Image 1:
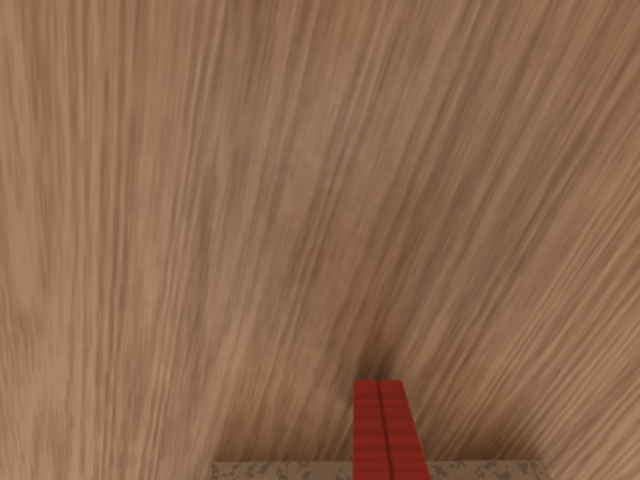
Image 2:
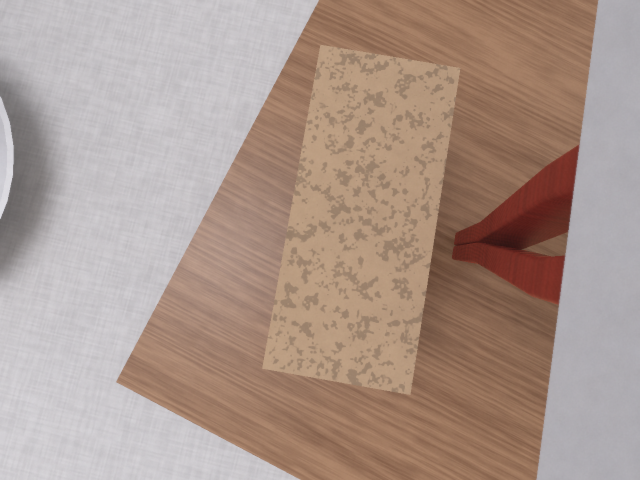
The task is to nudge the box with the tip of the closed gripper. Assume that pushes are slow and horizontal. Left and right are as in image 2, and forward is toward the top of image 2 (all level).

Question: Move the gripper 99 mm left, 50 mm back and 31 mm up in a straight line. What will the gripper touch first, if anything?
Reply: The box
